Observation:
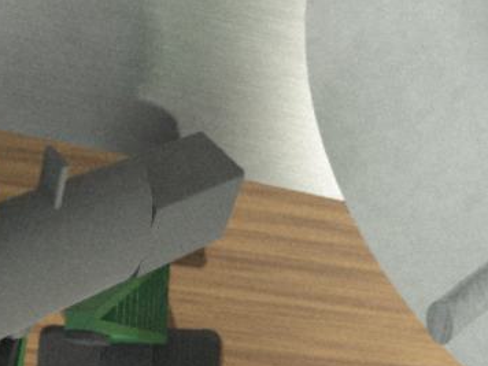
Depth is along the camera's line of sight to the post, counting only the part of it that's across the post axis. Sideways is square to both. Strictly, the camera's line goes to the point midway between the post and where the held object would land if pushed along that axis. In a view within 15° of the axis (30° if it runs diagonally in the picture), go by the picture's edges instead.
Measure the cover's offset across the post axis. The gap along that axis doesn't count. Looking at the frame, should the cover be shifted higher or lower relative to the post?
Lower
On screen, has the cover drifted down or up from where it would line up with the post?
Up
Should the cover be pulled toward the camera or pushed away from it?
pulled
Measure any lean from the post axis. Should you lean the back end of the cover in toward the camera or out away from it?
away
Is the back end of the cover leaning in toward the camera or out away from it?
toward
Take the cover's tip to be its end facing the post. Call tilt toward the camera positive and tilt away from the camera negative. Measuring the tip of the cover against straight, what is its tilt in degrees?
-13°
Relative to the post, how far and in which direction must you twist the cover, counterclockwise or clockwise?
Twist it 7° counterclockwise.
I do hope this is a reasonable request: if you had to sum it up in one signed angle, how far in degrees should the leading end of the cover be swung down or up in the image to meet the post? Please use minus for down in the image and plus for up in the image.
+4°
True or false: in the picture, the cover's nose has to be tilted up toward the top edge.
True
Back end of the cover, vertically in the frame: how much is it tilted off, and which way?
4°, up
